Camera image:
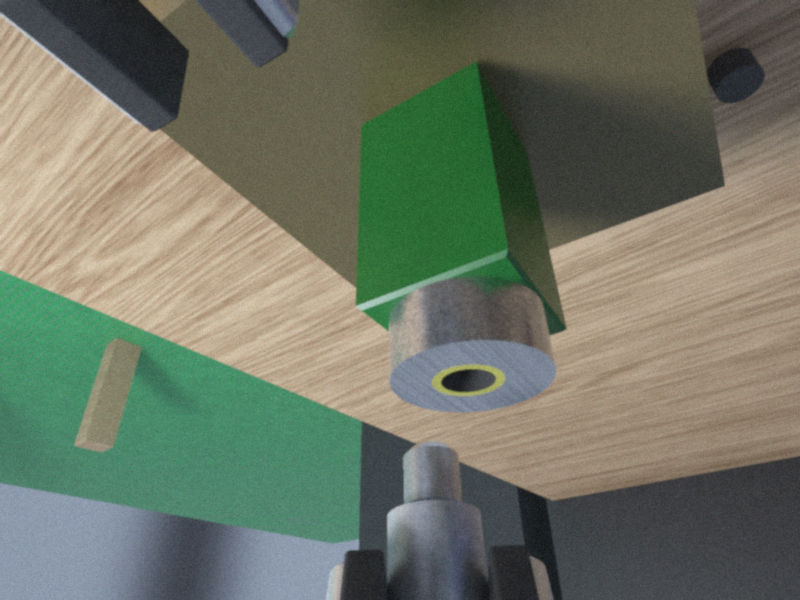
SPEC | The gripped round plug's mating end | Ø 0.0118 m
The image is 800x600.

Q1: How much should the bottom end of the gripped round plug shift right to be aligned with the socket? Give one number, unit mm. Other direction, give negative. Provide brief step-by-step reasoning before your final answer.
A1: Tip at (430, 449), socket at (468, 381)
Gap along the axis ≈ 13.6 mm
Pushed straight in, it lands at (427, 391)
Its miss has a component of 41.5 px left
Scale that way ≈ 4.43 px/mm
Offset = 41.5 / 4.43 = 9.4 mm
=> 9.4
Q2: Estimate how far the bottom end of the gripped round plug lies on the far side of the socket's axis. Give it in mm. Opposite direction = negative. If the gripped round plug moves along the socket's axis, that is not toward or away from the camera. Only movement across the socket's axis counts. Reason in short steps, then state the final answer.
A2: Tip at (430, 449), socket at (468, 381)
Gap along the axis ≈ 13.6 mm
Pushed straight in, it lands at (427, 391)
Its miss has a component of 8.2 px away from the camera
Scale that way ≈ 1.86 px/mm
Offset = 8.2 / 1.86 = 4.4 mm
=> 4.4
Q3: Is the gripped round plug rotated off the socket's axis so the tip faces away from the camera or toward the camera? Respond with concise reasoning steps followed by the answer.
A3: If it were straight, the gripped round plug would be seen about 72° from end-on
It's seen about 66° from end-on
Its tail end leans 72 - 66 = 6° toward the camera, so its tip points away from the camera
=> away
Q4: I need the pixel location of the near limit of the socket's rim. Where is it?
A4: (468, 368)
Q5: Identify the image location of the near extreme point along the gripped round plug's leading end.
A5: (429, 441)
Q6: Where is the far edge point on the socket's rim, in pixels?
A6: (468, 392)
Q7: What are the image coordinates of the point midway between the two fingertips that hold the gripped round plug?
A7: (437, 580)
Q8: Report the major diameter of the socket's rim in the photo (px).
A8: 55 px
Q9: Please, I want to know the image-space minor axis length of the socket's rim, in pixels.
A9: 23 px
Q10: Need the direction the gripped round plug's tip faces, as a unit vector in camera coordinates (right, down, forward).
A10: [-0.01, -0.77, 0.64]
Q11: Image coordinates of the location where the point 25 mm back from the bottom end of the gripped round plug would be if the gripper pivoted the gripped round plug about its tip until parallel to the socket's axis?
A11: (437, 579)
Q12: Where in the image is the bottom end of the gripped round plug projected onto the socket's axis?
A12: (474, 440)
